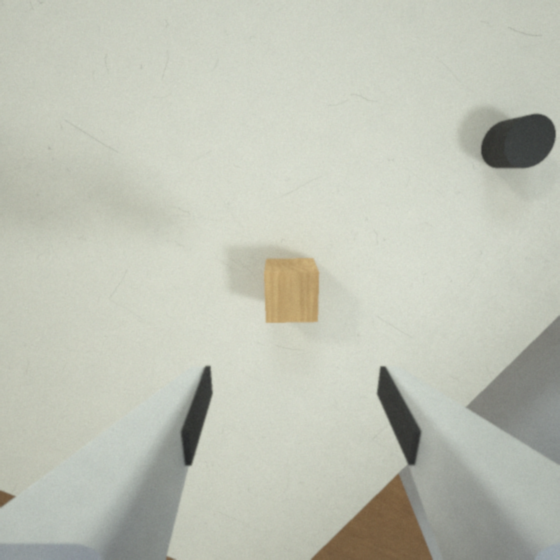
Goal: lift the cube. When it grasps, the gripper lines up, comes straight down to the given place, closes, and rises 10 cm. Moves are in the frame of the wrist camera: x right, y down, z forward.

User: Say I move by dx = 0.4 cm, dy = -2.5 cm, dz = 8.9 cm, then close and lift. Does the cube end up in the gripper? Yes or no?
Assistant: Yes

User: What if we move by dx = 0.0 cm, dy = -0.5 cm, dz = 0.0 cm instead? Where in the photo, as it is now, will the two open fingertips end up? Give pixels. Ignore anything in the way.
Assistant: (212, 364) and (377, 364)

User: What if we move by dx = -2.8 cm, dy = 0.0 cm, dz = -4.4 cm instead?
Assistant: (38, 444) and (311, 443)
